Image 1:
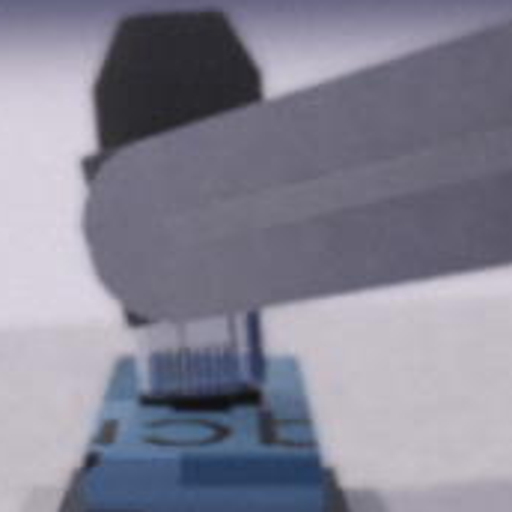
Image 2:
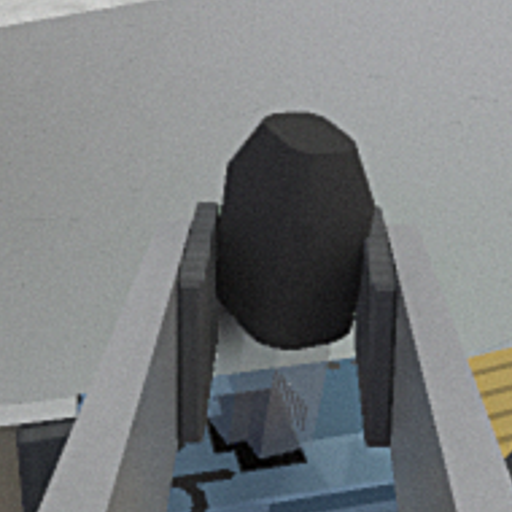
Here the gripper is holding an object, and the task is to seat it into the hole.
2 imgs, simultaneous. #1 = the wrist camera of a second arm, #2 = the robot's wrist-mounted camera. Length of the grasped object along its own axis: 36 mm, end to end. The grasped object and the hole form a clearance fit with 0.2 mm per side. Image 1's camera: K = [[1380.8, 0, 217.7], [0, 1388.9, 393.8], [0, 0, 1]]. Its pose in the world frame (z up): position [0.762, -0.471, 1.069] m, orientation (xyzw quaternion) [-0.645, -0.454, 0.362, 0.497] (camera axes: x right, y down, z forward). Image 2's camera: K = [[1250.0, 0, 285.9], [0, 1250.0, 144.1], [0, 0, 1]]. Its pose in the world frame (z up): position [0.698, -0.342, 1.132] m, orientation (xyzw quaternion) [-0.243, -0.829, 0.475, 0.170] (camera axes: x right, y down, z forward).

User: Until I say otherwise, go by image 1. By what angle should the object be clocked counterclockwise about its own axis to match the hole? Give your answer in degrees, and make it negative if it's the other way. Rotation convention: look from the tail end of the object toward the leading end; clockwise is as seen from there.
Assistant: -14
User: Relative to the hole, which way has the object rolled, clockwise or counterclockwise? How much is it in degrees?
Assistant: Counterclockwise, 14°
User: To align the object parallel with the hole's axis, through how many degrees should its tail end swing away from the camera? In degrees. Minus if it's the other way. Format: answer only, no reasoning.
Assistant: -7
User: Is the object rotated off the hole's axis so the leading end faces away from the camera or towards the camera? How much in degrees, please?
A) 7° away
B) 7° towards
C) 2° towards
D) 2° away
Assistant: B
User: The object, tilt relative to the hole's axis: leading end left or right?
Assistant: Right
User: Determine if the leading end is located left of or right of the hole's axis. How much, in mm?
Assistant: 0.0 mm
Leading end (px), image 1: (202, 389)
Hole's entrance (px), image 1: (202, 397)
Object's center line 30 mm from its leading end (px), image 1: (176, 80)
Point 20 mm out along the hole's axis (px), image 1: (202, 194)
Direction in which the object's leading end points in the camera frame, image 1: [0.08, 0.99, 0.13]
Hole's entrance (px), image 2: (260, 428)
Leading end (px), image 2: (260, 422)
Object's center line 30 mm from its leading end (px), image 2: (300, 184)
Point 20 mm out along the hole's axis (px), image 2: (269, 285)
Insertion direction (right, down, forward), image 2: [-0.06, 0.86, 0.51]
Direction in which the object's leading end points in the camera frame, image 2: [-0.14, 0.90, 0.40]
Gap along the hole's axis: 0.9 mm
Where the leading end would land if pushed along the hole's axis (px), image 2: (260, 428)
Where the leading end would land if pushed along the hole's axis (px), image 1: (202, 397)
